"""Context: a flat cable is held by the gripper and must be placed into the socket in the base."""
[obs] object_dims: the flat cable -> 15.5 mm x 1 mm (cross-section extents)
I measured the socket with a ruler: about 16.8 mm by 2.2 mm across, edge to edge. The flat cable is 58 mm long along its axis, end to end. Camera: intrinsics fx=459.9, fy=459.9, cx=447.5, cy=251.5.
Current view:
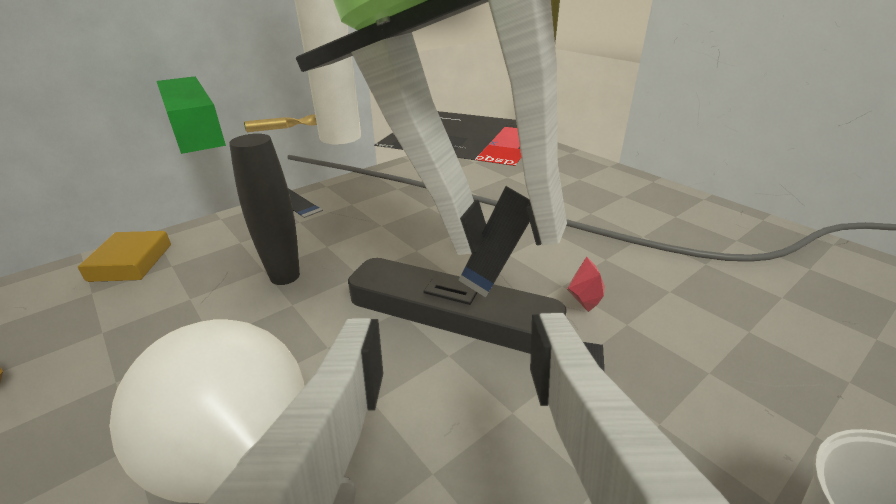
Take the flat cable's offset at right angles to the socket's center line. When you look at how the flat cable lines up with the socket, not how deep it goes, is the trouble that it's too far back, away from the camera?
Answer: No

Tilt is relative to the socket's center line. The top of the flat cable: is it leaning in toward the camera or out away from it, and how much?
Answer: In toward the camera, 10 degrees

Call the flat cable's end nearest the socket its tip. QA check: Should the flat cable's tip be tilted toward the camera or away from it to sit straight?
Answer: The tip should be tilted 10° toward the camera.

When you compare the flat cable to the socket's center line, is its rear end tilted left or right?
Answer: right

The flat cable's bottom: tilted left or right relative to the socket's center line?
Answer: left

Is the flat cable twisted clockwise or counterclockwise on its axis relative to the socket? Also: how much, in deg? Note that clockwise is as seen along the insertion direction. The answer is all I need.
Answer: clockwise, 4°

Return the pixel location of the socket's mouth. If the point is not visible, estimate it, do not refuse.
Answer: (450, 289)

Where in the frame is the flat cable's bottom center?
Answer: (472, 288)

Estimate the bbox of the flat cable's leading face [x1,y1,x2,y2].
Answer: [458, 279, 486, 297]

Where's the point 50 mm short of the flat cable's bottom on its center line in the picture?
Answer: (514, 210)

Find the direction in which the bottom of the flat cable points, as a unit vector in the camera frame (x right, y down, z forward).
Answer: [-0.31, 0.69, 0.66]

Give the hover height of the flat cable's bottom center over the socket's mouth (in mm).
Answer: 9 mm

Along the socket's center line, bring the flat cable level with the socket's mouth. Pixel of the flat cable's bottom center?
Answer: (471, 303)

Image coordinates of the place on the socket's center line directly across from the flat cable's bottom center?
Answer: (450, 275)
